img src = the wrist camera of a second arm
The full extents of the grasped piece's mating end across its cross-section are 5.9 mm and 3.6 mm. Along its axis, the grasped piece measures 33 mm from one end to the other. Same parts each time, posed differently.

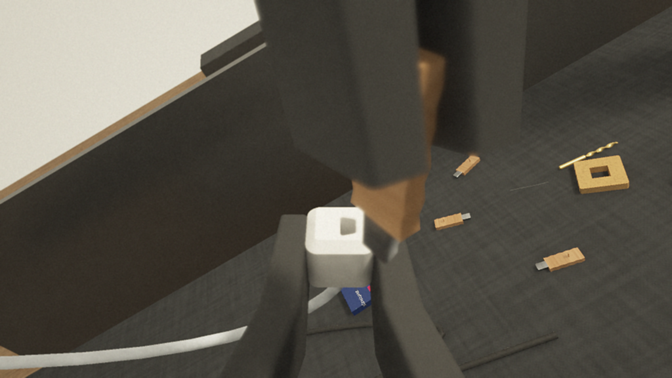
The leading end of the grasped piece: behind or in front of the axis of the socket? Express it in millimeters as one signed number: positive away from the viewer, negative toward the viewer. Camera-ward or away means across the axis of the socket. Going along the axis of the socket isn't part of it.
-26.3

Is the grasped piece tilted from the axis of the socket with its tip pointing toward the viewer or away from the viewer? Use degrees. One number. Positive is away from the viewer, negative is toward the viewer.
-1.0

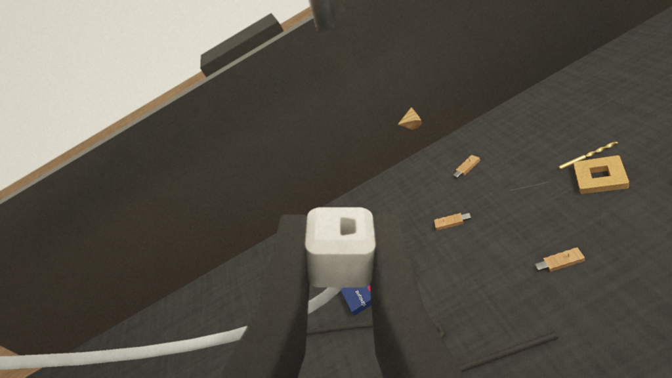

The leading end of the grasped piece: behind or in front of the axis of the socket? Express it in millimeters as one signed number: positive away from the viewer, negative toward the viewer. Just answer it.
-1.3

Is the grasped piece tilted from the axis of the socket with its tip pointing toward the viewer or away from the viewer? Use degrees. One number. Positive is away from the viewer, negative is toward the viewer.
0.7

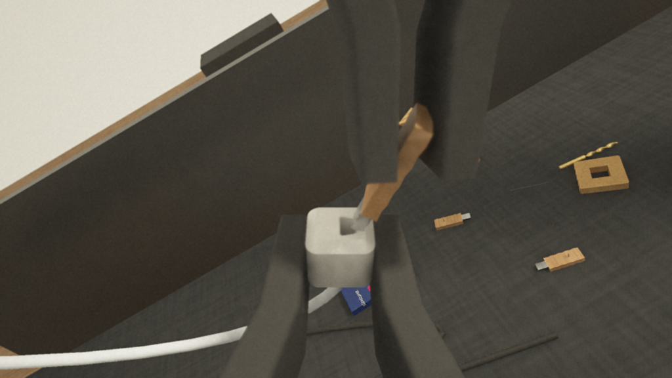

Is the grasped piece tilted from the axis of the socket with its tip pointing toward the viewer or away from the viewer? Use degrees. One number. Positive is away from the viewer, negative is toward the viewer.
0.1

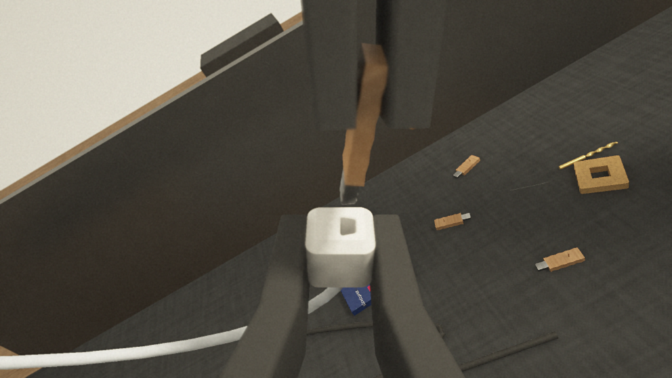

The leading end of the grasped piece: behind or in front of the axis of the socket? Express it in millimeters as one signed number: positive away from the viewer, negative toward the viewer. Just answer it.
-2.5

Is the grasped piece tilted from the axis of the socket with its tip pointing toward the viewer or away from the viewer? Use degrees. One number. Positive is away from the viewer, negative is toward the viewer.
-2.7

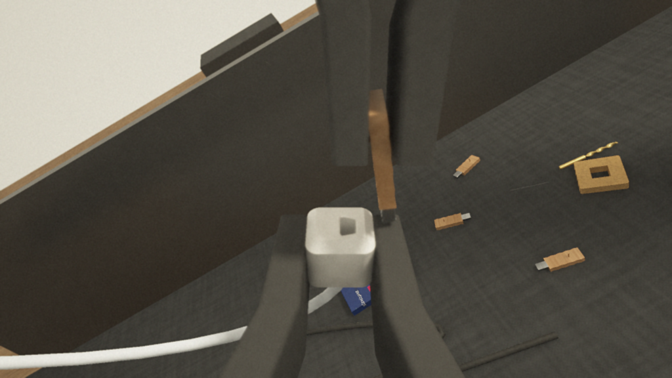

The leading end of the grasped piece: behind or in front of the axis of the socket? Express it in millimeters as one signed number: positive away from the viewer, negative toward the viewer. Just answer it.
4.3

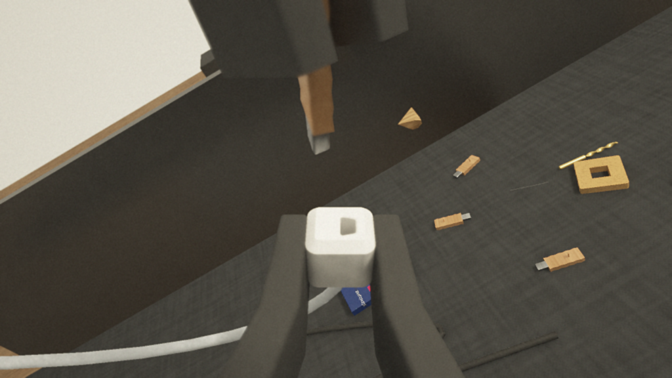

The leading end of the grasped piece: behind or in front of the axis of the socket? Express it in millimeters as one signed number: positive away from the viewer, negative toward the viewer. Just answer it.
-2.0

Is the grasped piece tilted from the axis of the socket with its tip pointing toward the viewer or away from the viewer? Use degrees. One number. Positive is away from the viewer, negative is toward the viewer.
10.3

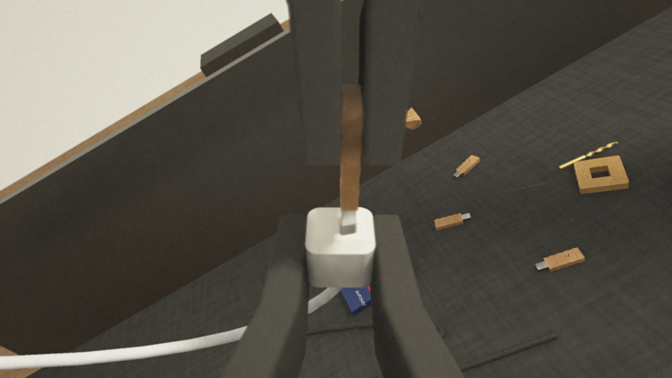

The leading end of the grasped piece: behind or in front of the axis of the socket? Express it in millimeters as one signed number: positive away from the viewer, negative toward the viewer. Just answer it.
0.0

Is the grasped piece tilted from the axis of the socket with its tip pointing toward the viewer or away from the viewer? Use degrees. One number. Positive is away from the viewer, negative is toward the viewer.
0.0

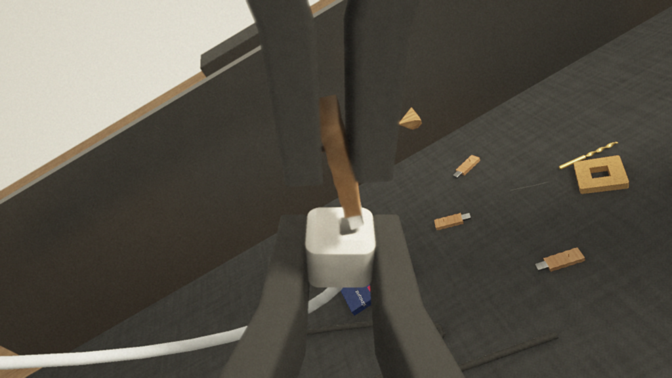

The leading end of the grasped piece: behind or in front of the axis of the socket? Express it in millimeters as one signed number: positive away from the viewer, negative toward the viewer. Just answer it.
0.2

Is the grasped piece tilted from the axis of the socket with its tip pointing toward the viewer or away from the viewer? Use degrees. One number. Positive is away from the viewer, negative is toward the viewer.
5.1
